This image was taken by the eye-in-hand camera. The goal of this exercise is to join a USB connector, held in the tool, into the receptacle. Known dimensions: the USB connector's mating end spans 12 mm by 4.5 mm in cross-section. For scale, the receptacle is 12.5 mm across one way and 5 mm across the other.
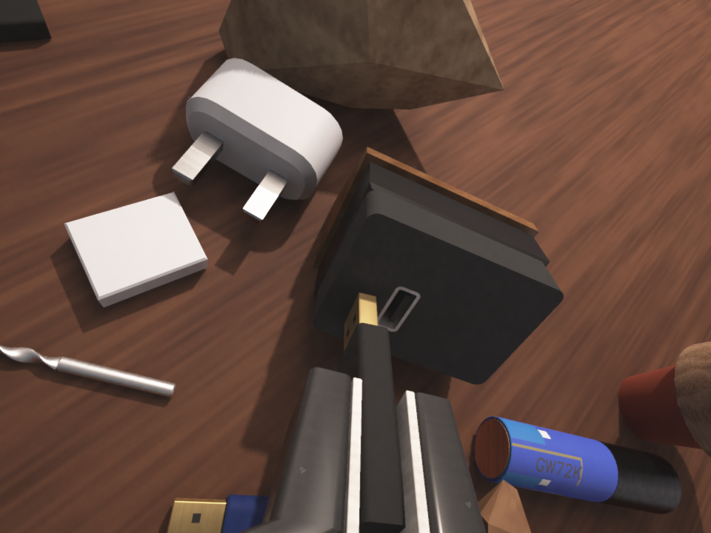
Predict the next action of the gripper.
Tilt the USB connector's back end 7° towards the camera, pivoting on its tip. Twist it 6° clockwise, as seen from its back end. Move the USB connector 9.3 mm right and 1.8 mm away from the camera. Then push it straight in.
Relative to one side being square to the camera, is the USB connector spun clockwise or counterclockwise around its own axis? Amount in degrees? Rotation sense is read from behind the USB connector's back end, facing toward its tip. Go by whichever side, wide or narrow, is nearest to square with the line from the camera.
Clockwise, 19°
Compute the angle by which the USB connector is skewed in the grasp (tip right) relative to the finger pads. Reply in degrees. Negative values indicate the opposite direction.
-4
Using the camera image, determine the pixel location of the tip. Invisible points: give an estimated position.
x=359, y=310
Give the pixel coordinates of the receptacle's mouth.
x=396, y=310
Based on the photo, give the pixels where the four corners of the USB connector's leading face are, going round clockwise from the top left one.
x=358, y=291, x=376, y=295, x=360, y=327, x=344, y=324
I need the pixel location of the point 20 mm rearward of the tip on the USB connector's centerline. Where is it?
x=361, y=379
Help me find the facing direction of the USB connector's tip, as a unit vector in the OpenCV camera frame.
[-0.01, -0.64, 0.77]
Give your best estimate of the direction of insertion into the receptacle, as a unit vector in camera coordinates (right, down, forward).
[0.03, -0.55, 0.83]
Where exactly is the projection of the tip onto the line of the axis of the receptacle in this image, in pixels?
x=397, y=315
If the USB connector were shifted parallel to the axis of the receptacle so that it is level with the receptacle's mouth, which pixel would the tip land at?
x=359, y=305
